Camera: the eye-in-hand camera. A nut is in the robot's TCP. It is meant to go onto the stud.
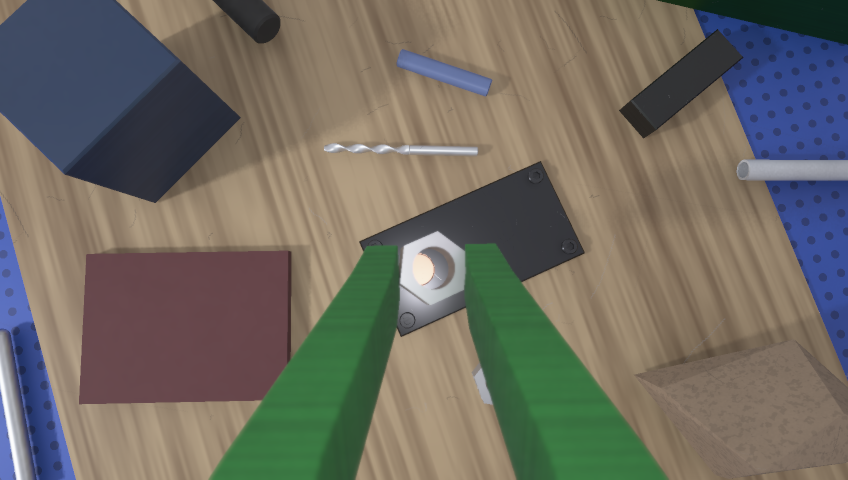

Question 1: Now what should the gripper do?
Swing the nut's upper end 7.8° left, pivoting on its lower end. Shift the nut 3.3 mm left. Then push it straight on.
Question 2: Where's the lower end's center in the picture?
(428, 269)
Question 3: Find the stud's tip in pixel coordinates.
(418, 269)
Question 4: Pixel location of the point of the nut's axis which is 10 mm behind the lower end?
(434, 267)
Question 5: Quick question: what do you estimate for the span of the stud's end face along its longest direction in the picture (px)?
32 px
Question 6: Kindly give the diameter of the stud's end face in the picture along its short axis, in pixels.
32 px
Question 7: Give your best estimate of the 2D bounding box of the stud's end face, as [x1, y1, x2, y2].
[402, 253, 434, 285]
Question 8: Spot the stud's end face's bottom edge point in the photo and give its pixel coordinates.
(418, 285)
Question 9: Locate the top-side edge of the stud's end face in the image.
(418, 253)
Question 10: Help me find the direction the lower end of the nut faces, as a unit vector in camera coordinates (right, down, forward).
[-0.15, 0.09, 0.98]
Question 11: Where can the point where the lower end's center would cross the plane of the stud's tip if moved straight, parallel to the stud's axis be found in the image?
(427, 270)
